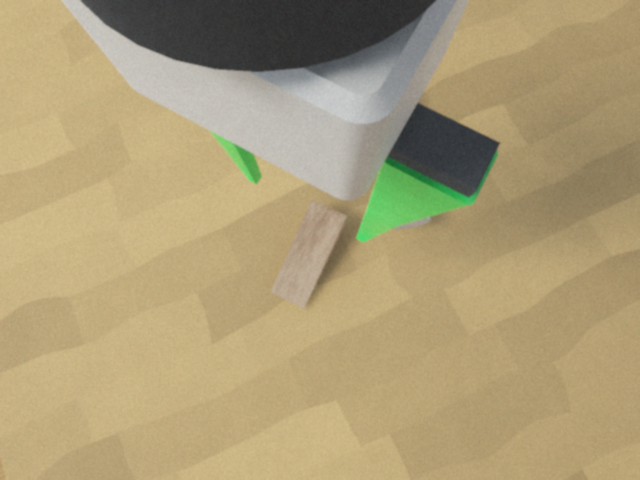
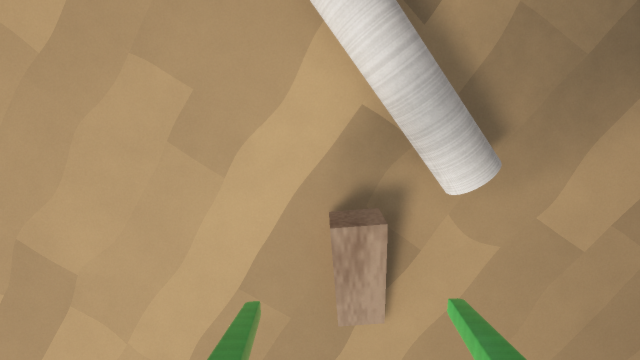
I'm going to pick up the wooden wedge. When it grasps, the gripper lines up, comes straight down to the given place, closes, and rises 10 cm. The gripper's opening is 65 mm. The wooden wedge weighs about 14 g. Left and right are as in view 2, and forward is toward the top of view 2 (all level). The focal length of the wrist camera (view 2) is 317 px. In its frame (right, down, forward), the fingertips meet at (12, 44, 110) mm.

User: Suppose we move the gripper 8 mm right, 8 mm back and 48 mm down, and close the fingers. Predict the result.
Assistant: It's held firmly, and lifts cleanly.

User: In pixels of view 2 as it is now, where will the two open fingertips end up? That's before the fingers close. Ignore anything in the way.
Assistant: (296, 262) and (425, 260)

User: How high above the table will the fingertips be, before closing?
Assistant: 10 mm

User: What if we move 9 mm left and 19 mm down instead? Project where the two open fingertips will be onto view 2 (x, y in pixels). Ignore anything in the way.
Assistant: (248, 278) and (407, 275)

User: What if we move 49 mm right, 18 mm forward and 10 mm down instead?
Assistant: (396, 247) and (575, 244)

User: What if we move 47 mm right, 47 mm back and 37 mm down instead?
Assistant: (374, 344) and (505, 342)

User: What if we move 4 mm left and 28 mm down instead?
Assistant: (264, 267) and (414, 265)

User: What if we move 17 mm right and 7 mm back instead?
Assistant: (308, 326) and (493, 323)

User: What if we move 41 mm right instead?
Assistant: (378, 308) and (566, 305)

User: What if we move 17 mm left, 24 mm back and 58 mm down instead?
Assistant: (251, 280) and (371, 278)
